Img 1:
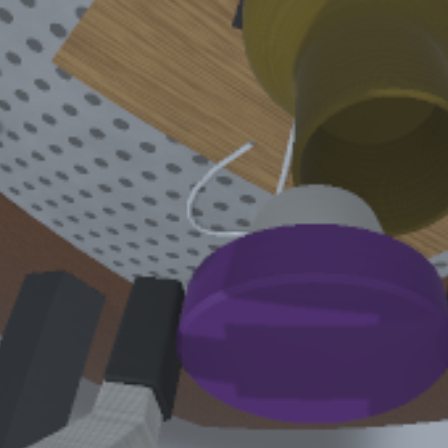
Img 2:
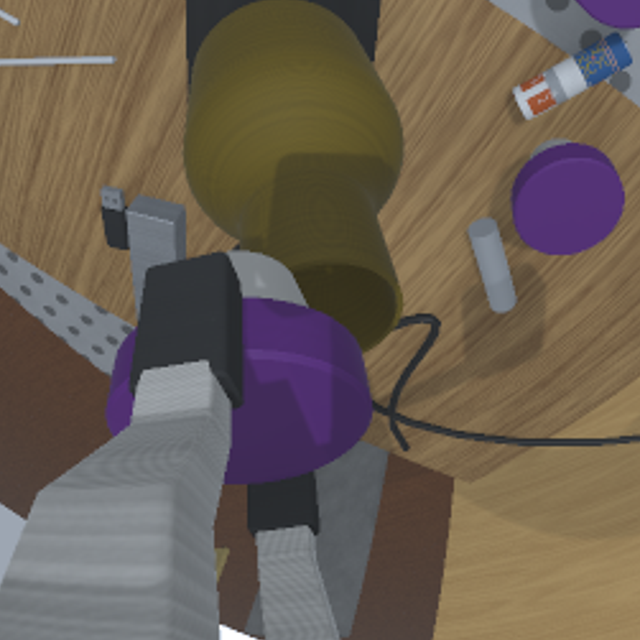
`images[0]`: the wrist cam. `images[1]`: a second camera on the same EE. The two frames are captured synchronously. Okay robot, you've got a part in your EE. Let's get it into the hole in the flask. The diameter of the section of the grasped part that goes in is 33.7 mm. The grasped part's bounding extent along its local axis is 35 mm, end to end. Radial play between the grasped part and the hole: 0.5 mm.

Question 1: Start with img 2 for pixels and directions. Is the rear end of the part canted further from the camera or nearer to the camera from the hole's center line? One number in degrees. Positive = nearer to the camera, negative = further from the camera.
0

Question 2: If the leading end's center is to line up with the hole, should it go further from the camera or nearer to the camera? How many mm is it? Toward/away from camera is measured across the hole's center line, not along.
10.9 mm further

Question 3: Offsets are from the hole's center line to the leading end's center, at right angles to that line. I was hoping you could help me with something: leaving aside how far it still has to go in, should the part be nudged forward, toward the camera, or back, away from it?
back
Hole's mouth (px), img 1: x=387, y=170
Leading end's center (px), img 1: x=315, y=230
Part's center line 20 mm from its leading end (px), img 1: x=315, y=302
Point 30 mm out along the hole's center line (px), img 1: x=406, y=283
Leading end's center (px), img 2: x=237, y=294
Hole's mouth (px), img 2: x=323, y=317
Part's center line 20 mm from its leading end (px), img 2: x=238, y=368
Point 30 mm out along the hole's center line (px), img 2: x=340, y=429
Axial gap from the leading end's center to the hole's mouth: 0.2 mm
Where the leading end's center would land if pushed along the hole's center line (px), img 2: x=237, y=294
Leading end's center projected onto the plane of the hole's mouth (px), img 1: x=315, y=230
